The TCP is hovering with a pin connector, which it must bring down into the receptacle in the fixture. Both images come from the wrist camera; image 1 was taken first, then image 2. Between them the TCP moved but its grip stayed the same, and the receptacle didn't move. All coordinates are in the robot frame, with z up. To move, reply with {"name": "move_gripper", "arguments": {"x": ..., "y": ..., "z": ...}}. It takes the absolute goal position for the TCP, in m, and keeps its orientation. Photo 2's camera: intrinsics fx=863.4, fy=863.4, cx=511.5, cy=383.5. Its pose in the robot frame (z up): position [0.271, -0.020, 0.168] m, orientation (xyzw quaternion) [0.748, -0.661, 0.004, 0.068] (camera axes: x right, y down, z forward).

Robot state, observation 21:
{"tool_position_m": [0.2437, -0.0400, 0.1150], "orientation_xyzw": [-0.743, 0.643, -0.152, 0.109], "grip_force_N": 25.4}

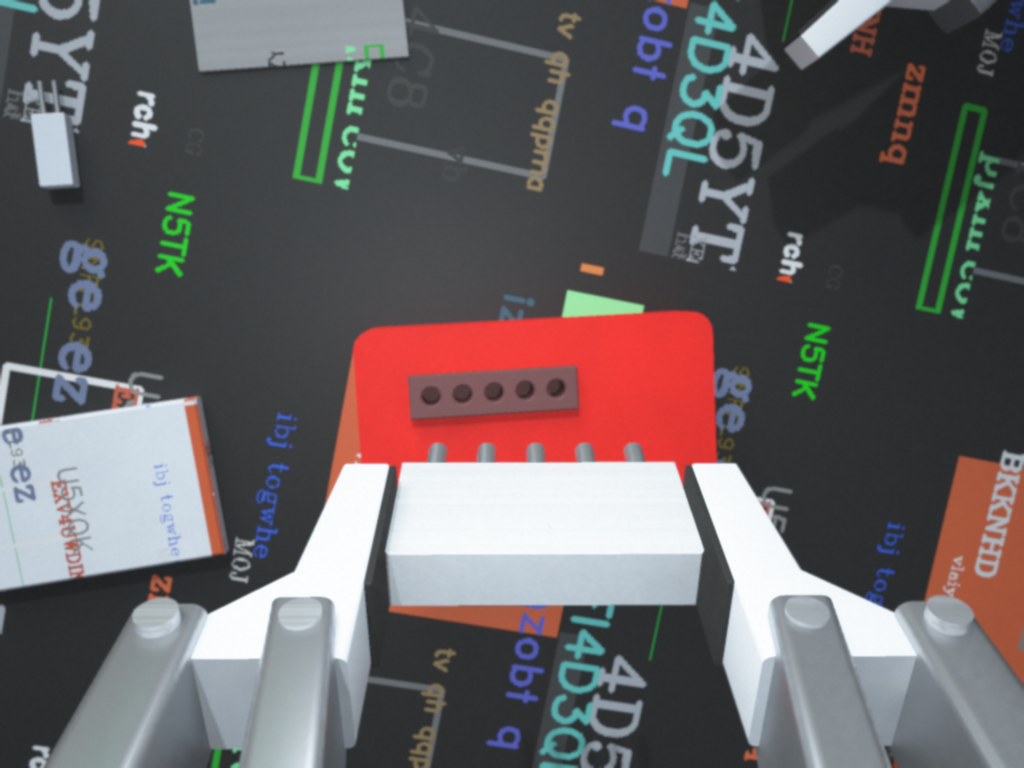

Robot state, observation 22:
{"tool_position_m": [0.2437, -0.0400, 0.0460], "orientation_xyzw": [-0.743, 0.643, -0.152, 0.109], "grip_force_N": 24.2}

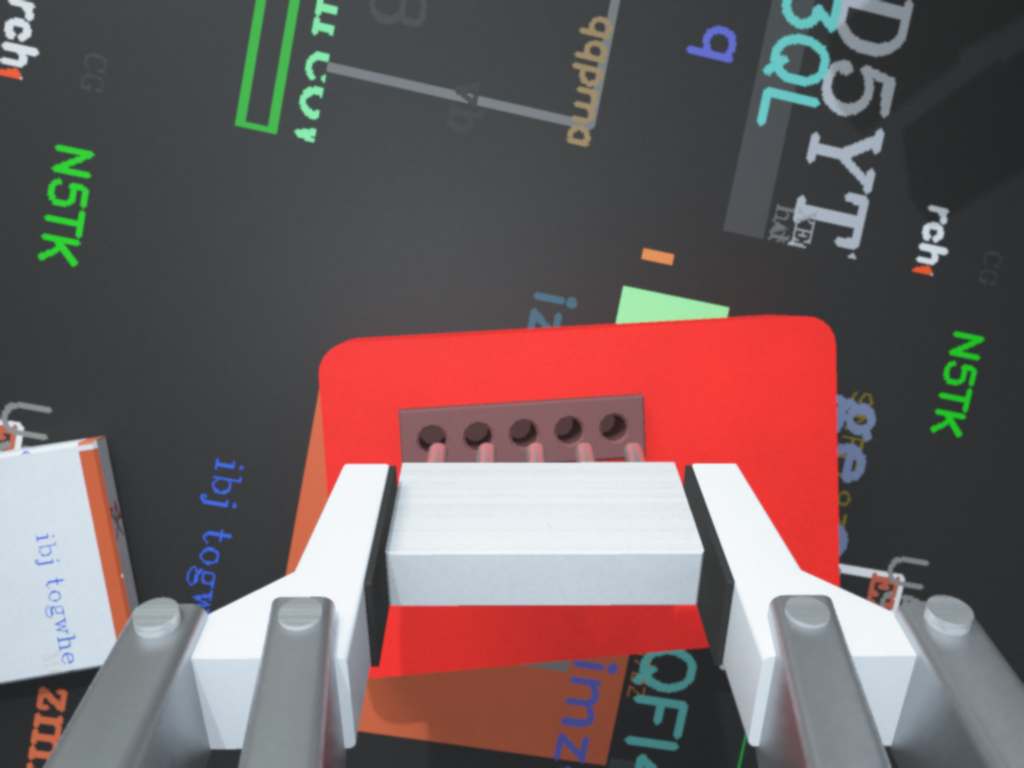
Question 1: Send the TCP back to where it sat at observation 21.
{"name": "move_gripper", "arguments": {"x": 0.2437, "y": -0.0400, "z": 0.1150}}
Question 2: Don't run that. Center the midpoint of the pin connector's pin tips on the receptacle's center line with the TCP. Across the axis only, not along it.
{"name": "move_gripper", "arguments": {"x": 0.2449, "y": -0.0390, "z": 0.0460}}
